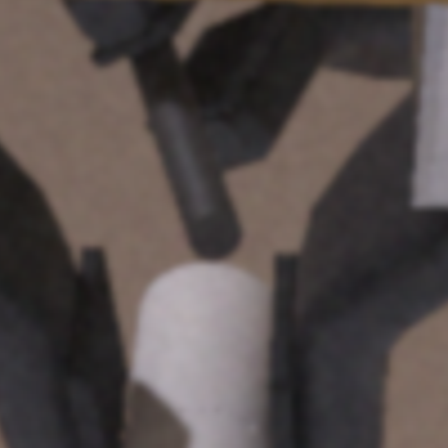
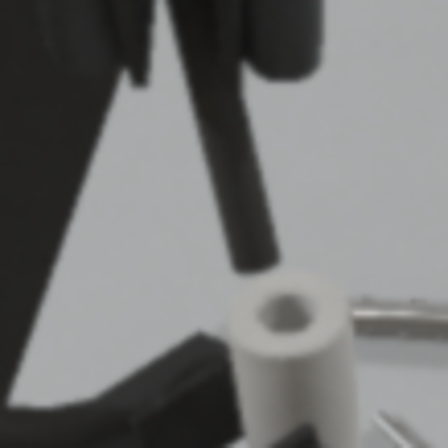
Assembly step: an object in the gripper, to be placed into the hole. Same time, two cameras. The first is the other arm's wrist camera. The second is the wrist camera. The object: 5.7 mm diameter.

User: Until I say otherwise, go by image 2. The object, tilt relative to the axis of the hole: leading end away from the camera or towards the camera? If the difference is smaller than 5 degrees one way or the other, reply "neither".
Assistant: Towards
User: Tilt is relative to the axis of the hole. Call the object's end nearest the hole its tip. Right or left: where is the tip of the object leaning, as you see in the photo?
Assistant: right
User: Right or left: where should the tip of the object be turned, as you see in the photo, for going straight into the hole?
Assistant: left
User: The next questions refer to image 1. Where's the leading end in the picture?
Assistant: (215, 237)
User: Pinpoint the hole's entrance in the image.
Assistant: (214, 321)
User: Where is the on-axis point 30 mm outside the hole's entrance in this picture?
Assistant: (231, 126)
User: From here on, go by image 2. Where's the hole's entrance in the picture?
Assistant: (288, 310)
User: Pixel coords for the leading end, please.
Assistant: (257, 263)
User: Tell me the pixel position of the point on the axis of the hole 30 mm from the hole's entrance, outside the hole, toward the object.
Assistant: (259, 83)
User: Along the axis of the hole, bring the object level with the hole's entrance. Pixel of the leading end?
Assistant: (265, 321)
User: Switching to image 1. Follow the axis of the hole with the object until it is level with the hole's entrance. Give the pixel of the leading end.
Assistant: (210, 297)
